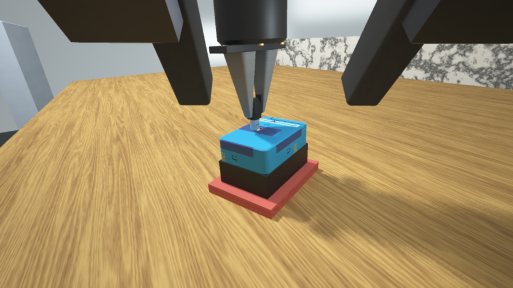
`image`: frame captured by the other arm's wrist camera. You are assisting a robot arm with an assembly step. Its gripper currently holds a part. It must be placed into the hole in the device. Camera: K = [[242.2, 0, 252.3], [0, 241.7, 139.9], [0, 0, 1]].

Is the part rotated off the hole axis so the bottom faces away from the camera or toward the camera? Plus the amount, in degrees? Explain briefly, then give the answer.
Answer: If it were straight, the part would be seen about 70° from end-on
It's seen about 71° from end-on
Its tail end leans 71 - 70 = 1° away from the camera, so its bottom points toward the camera
=> 1° toward

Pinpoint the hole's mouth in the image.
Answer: [257, 128]

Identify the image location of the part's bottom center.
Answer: [254, 129]

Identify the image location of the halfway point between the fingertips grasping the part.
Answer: [254, 114]

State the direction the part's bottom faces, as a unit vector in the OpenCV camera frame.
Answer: [0.04, 0.93, 0.38]

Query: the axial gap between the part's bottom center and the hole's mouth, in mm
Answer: 0.2

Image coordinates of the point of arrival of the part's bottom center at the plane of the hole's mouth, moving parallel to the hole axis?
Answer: [254, 129]
